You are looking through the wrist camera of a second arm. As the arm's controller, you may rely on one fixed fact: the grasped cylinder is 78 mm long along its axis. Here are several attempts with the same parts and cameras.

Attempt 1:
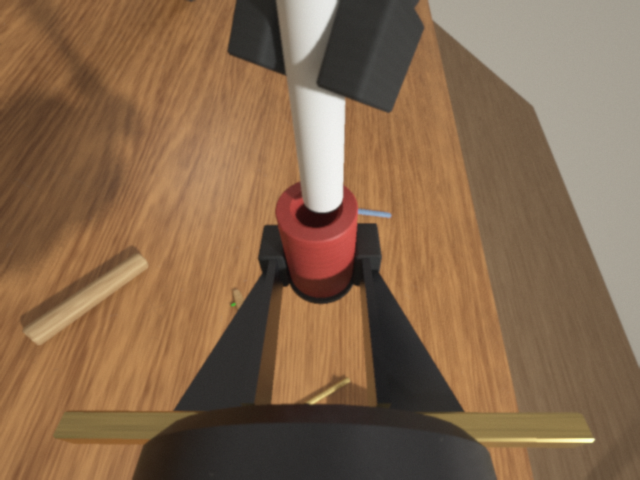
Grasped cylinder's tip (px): [322, 196]
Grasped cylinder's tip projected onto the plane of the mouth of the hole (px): [322, 200]
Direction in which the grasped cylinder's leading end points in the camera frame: [0.03, 0.55, 0.84]
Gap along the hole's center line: 2 mm

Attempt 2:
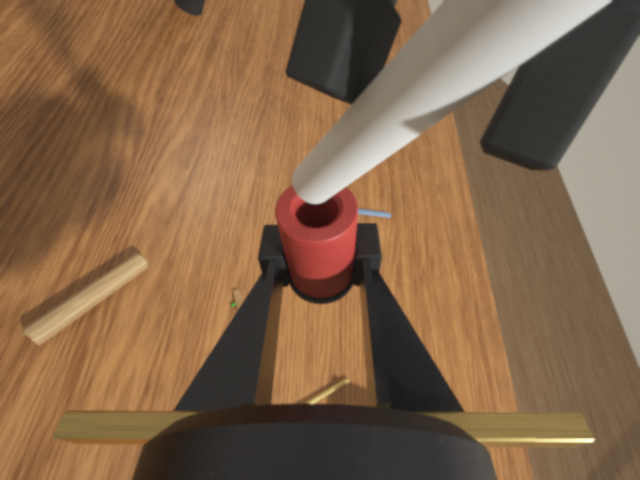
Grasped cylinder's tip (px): [312, 182]
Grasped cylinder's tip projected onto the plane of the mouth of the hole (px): [314, 207]
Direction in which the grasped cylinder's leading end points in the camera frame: [-0.42, 0.18, 0.89]
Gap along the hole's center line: 10 mm

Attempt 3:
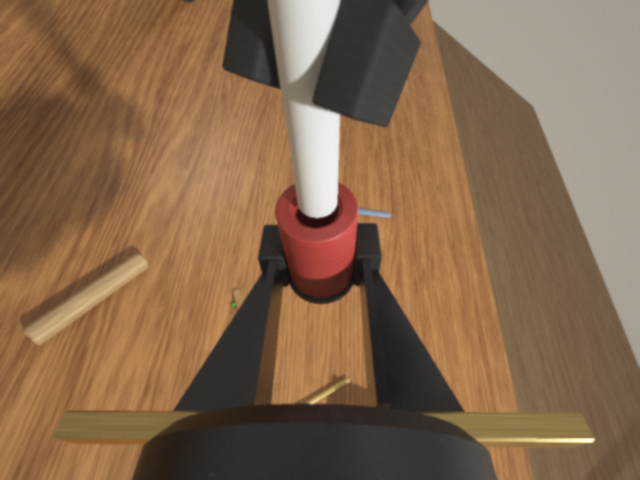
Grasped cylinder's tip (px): [317, 201]
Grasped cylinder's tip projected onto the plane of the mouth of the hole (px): [317, 202]
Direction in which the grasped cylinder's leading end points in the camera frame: [0.02, 0.50, 0.87]
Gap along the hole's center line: 0 mm

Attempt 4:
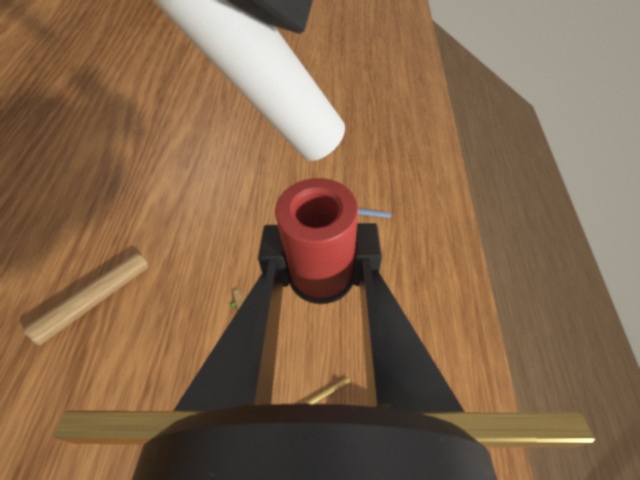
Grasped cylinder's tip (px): [321, 138]
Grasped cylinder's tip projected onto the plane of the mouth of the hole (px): [325, 211]
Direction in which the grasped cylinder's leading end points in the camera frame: [0.55, 0.43, 0.72]
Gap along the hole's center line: 25 mm

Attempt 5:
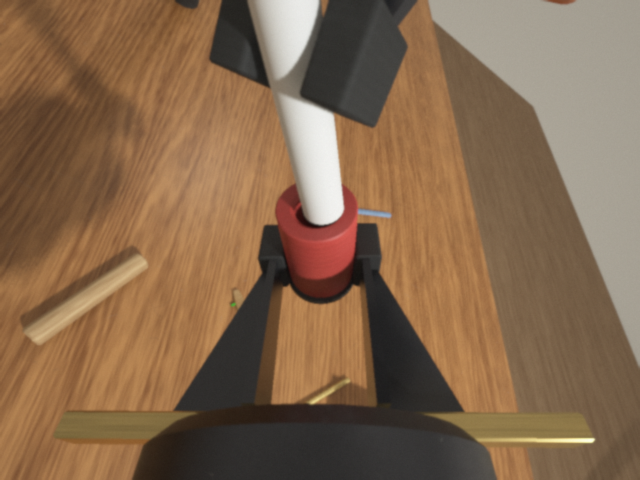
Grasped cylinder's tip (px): [323, 208]
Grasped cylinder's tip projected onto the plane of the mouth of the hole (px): [323, 210]
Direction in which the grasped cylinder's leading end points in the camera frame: [0.12, 0.58, 0.80]
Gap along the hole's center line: 1 mm

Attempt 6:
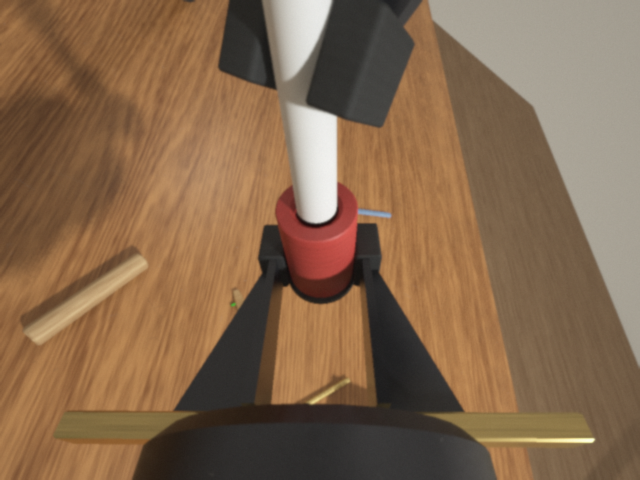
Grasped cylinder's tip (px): [316, 206]
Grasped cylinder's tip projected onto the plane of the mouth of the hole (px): [316, 207]
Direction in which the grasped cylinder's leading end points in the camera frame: [0.03, 0.55, 0.84]
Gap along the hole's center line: 0 mm

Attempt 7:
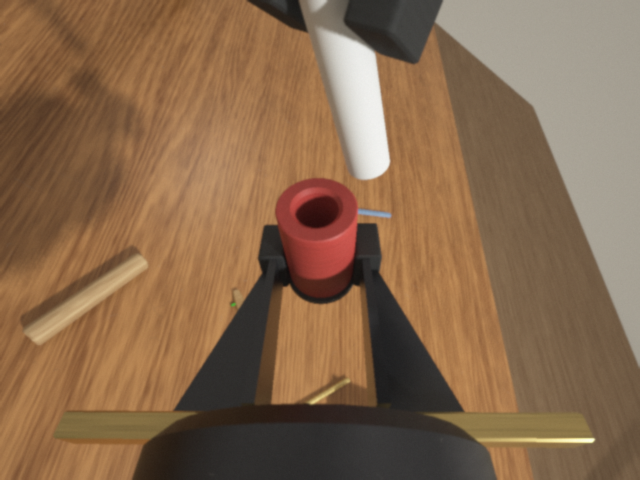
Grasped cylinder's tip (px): [368, 163]
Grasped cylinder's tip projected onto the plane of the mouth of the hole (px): [365, 189]
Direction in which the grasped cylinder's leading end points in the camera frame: [0.27, 0.54, 0.80]
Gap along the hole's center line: 10 mm

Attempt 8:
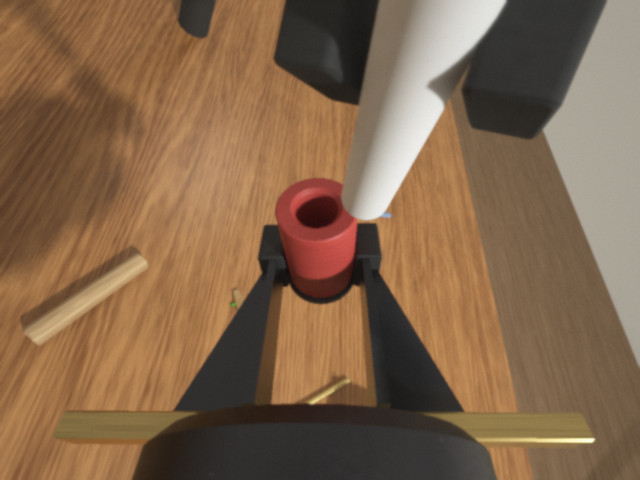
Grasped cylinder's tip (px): [365, 197]
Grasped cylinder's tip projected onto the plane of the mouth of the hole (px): [361, 228]
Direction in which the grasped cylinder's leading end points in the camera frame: [-0.03, 0.28, 0.96]
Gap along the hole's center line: 13 mm
